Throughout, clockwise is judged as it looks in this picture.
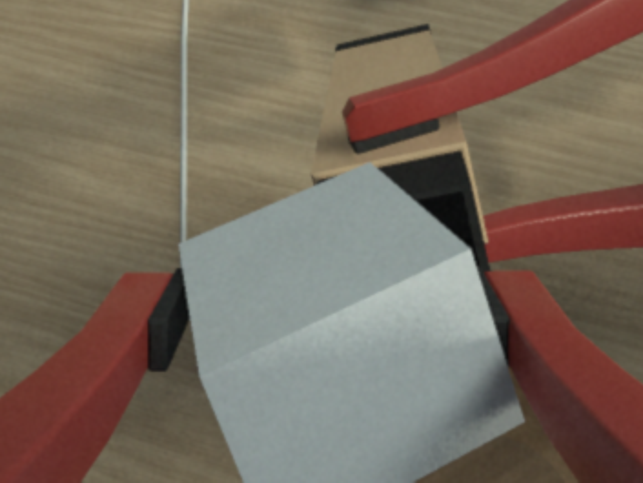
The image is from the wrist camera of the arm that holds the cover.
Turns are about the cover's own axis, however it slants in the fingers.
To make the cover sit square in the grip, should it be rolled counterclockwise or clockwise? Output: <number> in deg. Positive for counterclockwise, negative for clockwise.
-19
